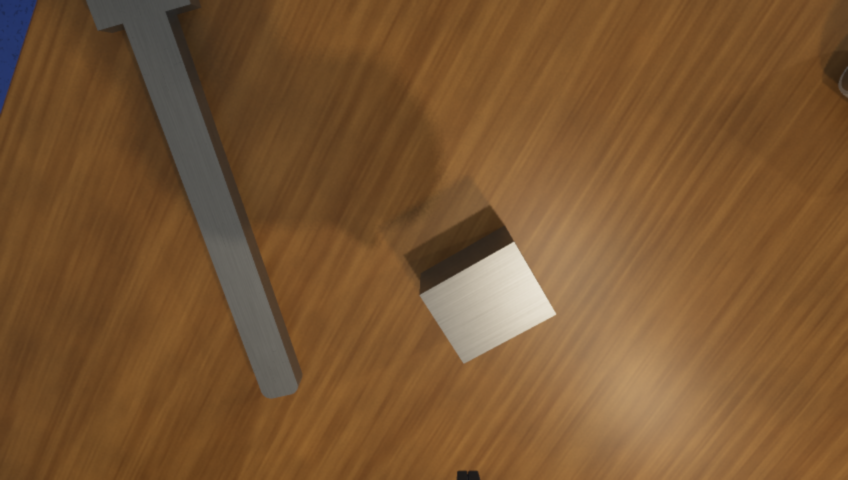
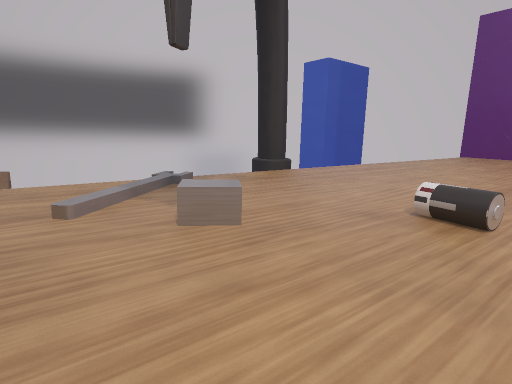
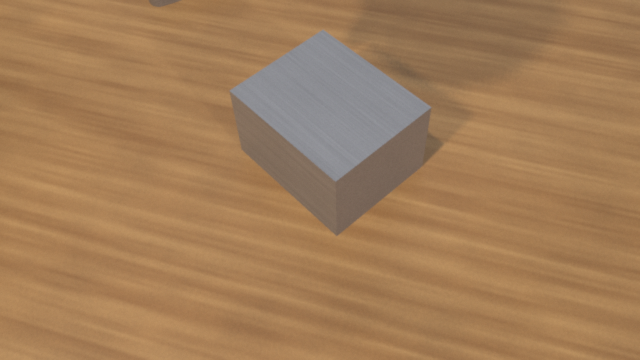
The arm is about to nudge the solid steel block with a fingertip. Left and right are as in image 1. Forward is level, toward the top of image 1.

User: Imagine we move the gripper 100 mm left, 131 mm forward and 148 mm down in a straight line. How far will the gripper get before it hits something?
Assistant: About 210 mm
